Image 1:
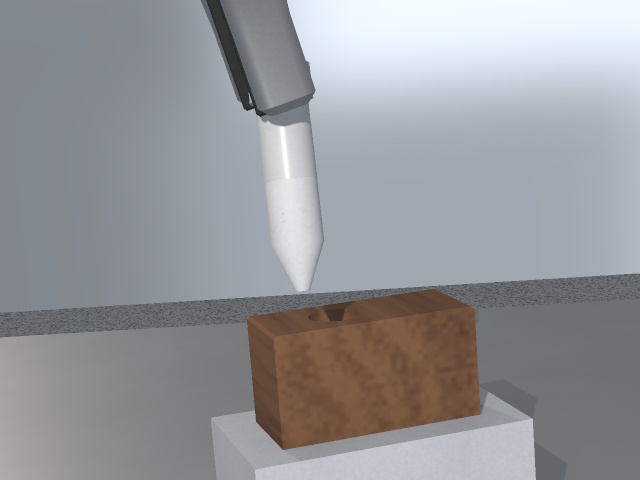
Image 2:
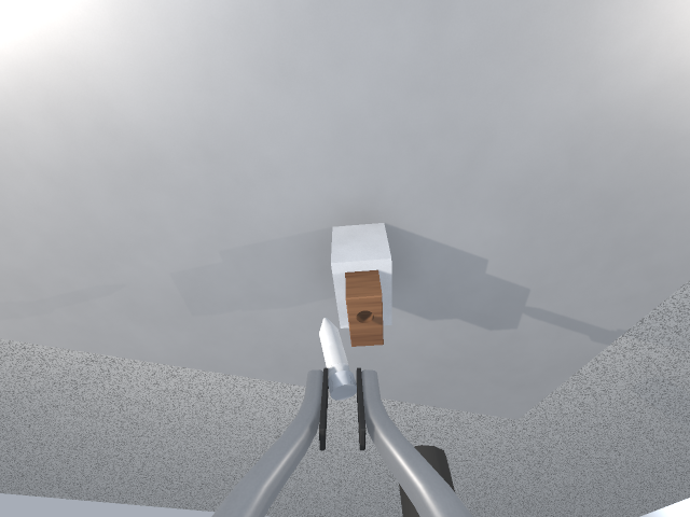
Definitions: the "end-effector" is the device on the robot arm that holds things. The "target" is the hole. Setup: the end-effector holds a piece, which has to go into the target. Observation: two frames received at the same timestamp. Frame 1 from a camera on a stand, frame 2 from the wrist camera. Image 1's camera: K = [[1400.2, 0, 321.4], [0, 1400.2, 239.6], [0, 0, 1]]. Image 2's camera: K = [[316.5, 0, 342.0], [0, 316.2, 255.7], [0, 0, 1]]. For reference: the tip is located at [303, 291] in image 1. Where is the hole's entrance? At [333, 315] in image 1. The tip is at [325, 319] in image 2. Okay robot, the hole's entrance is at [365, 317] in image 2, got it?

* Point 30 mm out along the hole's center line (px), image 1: [323, 185]
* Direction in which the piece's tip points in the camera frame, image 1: [0.11, 0.99, -0.05]
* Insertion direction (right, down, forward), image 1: [0.08, 0.98, 0.19]
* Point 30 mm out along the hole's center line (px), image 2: [368, 356]
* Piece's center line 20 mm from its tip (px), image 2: [332, 346]
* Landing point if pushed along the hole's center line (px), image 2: [326, 304]
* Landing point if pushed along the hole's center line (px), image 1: [307, 347]

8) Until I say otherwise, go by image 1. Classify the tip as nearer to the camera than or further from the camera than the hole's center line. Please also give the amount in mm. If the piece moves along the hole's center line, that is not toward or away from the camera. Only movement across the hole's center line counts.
26 mm nearer

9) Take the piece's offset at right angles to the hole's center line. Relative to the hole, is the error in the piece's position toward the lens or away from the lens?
Toward the lens

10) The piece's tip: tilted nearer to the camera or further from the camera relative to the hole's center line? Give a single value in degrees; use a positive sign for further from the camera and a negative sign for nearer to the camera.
-13

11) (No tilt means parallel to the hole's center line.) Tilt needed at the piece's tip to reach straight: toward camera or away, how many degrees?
Away, 13°

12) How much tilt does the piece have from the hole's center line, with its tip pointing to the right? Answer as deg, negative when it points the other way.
2

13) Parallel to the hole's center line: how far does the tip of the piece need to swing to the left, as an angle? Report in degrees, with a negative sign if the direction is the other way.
2

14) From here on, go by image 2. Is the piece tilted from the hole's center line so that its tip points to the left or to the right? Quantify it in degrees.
13° left

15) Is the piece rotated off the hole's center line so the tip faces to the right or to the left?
Left

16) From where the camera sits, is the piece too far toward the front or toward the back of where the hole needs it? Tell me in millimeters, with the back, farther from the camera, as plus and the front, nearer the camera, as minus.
-12 mm
